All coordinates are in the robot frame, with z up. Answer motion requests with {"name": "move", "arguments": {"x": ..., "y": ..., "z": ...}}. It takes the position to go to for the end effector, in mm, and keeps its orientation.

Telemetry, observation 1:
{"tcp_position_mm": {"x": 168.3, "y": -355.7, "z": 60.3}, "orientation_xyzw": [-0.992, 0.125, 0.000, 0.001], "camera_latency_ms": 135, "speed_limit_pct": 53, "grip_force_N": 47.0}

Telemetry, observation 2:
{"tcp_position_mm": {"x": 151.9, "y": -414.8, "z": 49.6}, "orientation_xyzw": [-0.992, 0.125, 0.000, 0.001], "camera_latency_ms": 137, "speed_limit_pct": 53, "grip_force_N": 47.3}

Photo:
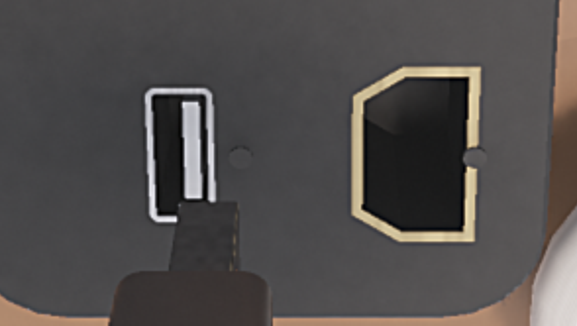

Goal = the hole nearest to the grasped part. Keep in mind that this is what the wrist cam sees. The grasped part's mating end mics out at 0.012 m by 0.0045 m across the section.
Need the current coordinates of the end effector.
{"x": 151.9, "y": -414.8, "z": 49.6}
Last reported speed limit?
53%
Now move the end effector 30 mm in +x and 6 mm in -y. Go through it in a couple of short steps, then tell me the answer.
Now at {"x": 151.9, "y": -414.8, "z": 49.6}
Move by {"x": 30.0, "y": -6.0, "z": 0.0}
x: 151.9 + 30.0 = 181.9
y: -414.8 - 6.0 = -420.8
z: 49.6 + 0.0 = 49.6
Final answer: {"name": "move", "arguments": {"x": 181.9, "y": -420.8, "z": 49.6}}
